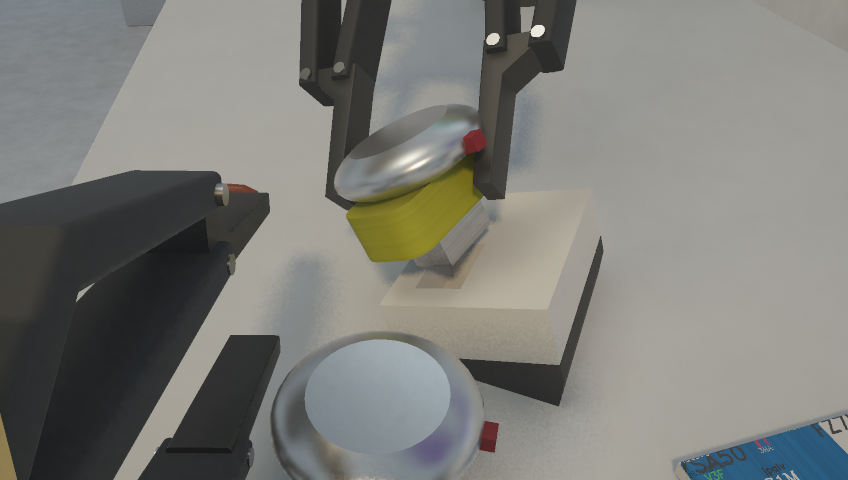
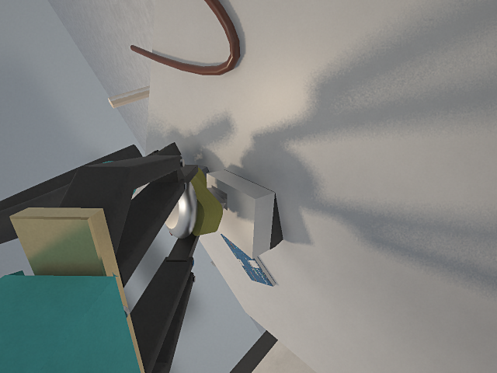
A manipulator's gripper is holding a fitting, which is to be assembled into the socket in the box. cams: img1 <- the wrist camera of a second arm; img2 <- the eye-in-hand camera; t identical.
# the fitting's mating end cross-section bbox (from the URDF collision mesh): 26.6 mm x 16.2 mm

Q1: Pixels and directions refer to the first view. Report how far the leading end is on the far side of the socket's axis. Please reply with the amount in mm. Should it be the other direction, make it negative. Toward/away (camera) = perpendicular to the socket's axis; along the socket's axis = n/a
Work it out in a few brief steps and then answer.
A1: The first view: leading end at x=455, y=245, socket at x=451, y=265
The second view: leading end at x=216, y=201, socket at x=219, y=197
Let g be the gap along the axis, d the offset away from the first view's camera, and s the offset to the right in the first view
s ≈ 3.4 mm
In the first view it looks 6.3 mm out along the axis: 0.86 g + 0.52 d = 6.3
In the second view it looks 3.7 mm out along the axis: 0.87 g - 0.48 d = 3.7
Solving: g = 5.7 mm, d = 2.7 mm
Answer: 2.7
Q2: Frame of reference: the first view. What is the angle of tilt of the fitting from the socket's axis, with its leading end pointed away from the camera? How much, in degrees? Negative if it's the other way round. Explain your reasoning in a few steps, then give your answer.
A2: If it were straight, the fitting would be seen about 60° from end-on
It's seen about 67° from end-on
Its tail end leans 67 - 60 = 7° away from the camera, so its leading end points toward the camera
Answer: -7
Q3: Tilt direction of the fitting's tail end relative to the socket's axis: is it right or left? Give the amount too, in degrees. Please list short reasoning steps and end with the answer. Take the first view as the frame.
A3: Leading end at x=455, y=245
30 mm back along its center line: x=418, y=172
If it were straight, that would be at x=433, y=170
The difference has a component of 15.1 px left
At about 2.97 px/mm, that's 15.1 / 2.97 = 5.1 mm
Its tail end leans asin(5.1 / 30) = 10° that way, so its leading end points right
Answer: Left, 10 degrees
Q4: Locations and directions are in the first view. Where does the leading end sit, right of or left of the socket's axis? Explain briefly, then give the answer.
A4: Leading end at x=455, y=245, socket at x=451, y=265
Gap along the axis ≈ 5.7 mm
Pushed straight in, it lands at x=459, y=258
Its miss has a component of 9.5 px right
Scale that way ≈ 2.79 px/mm
Offset = 9.5 / 2.79 = 3.4 mm
Answer: Right
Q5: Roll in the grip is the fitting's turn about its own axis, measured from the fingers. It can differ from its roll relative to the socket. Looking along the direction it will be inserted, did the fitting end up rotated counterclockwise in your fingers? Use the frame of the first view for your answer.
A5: No
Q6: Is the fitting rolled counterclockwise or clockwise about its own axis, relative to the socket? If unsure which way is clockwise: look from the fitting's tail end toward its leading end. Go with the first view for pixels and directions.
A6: Clockwise
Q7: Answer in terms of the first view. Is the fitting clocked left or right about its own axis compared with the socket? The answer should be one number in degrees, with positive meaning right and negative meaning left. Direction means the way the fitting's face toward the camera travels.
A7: -13
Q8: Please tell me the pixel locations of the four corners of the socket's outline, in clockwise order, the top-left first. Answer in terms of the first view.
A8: x=442, y=244, x=485, y=243, x=460, y=288, x=414, y=288
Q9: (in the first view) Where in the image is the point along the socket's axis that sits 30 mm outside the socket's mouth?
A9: x=429, y=191
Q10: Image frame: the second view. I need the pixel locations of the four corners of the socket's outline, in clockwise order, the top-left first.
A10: x=211, y=184, x=227, y=194, x=227, y=210, x=212, y=200
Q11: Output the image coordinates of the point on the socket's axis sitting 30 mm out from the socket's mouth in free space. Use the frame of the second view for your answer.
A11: x=191, y=205
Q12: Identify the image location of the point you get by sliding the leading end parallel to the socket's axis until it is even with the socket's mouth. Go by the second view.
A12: x=221, y=200
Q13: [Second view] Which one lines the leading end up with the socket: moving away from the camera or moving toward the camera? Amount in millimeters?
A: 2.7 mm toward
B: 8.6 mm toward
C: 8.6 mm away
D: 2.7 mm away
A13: D
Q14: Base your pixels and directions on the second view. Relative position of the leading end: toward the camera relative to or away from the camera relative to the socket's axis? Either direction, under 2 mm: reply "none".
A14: Toward
